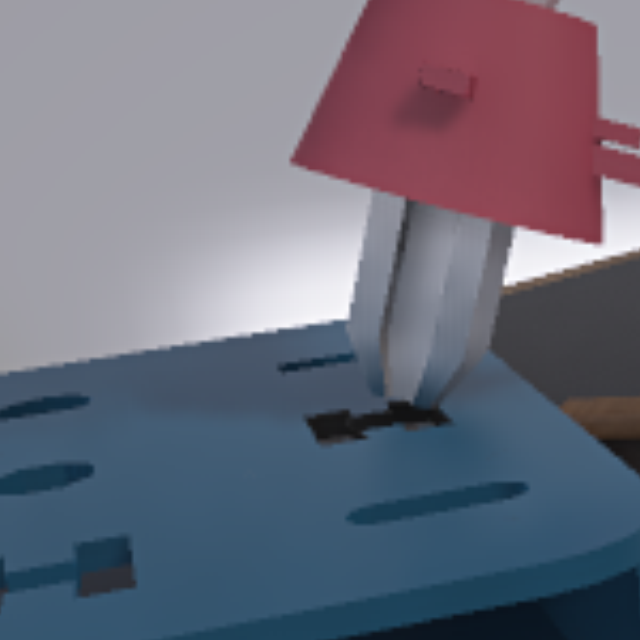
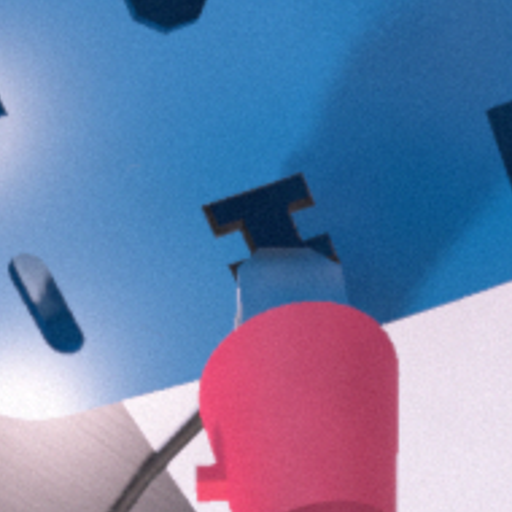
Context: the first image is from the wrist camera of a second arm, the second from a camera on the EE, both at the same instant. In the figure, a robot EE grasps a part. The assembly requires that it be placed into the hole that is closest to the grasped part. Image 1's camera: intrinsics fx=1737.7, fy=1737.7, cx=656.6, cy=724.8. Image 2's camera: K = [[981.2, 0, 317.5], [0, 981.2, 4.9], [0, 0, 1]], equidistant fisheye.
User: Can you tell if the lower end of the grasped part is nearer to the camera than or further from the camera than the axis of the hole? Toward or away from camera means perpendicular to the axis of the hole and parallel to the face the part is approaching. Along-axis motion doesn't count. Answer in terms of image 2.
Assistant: Further
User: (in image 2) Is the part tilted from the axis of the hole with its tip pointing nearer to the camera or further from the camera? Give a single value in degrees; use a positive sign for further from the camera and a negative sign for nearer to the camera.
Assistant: -19
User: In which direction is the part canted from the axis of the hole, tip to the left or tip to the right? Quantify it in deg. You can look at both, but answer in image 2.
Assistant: Left, 10°
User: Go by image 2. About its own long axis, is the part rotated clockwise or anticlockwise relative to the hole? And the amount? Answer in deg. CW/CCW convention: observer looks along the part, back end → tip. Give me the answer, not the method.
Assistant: Clockwise, 25°
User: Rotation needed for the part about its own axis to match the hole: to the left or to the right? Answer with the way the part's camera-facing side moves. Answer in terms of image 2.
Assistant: Left
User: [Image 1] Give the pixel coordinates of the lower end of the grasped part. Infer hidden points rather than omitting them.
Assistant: x=406, y=399
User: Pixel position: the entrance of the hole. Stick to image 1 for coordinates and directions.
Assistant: x=376, y=420
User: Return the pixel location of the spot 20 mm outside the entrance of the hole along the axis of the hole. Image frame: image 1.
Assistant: x=343, y=226
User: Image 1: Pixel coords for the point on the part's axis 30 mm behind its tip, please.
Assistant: x=467, y=107
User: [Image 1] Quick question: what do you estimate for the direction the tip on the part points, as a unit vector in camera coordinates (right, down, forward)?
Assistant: [-0.25, 0.92, 0.30]
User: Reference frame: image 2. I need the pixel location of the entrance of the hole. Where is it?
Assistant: x=271, y=235
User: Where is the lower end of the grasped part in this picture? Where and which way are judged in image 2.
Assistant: x=281, y=264
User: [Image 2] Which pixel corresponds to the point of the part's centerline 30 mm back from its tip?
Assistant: x=308, y=464
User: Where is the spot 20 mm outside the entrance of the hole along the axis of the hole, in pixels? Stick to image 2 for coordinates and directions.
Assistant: x=260, y=316
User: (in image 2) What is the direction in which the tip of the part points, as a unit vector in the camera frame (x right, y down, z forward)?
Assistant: [-0.12, -0.53, 0.84]
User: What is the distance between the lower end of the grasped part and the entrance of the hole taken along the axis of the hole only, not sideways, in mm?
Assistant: 1.6 mm
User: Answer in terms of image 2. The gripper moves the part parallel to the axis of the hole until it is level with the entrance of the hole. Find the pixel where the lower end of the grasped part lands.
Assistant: x=281, y=258
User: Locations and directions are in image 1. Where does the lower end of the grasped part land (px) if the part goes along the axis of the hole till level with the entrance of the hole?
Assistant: x=409, y=414
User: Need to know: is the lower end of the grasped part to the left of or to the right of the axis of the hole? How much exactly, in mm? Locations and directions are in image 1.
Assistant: Right, 3.5 mm
